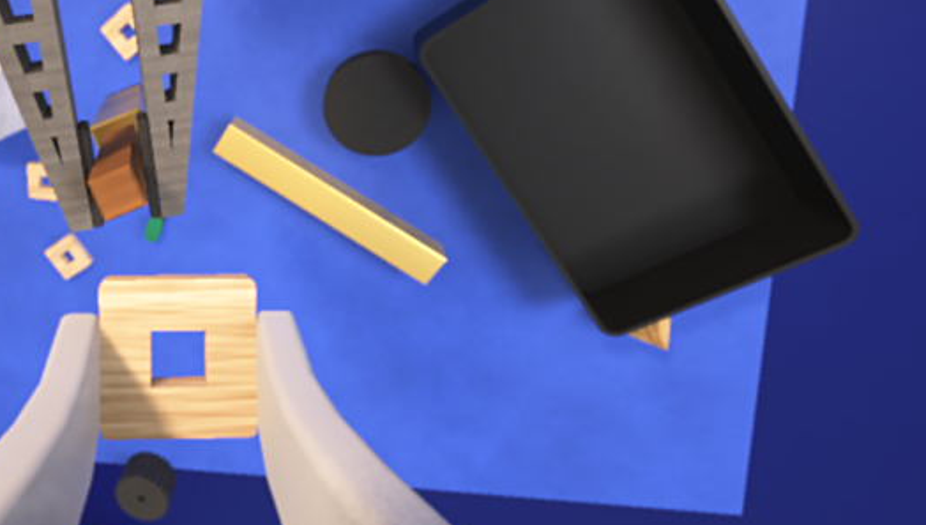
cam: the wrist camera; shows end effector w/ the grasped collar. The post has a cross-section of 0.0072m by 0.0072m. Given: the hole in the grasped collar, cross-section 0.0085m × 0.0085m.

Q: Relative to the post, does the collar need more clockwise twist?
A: No.

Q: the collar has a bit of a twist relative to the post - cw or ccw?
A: cw

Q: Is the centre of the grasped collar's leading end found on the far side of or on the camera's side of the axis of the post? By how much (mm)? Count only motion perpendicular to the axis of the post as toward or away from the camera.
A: far side, 25.1 mm

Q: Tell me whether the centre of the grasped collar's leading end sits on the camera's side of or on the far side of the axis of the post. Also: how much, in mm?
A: far side, 25.1 mm

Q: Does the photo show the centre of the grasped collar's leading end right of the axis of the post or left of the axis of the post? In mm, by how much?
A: right, 8.8 mm

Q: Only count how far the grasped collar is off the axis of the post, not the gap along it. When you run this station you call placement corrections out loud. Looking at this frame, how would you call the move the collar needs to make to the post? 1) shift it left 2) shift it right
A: 1

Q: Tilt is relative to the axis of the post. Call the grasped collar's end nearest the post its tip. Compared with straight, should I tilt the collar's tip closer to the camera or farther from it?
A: Closer to the camera.

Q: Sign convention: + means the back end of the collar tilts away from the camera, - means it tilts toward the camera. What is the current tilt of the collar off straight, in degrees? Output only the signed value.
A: -11.7
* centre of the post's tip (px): (117, 194)
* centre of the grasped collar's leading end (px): (178, 349)
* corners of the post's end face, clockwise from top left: (91, 184), (127, 168), (143, 204), (107, 219)
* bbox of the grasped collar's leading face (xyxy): [102, 273, 253, 427]
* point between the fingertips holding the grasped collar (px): (178, 354)
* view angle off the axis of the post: 14.1°
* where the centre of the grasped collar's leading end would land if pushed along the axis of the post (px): (177, 340)
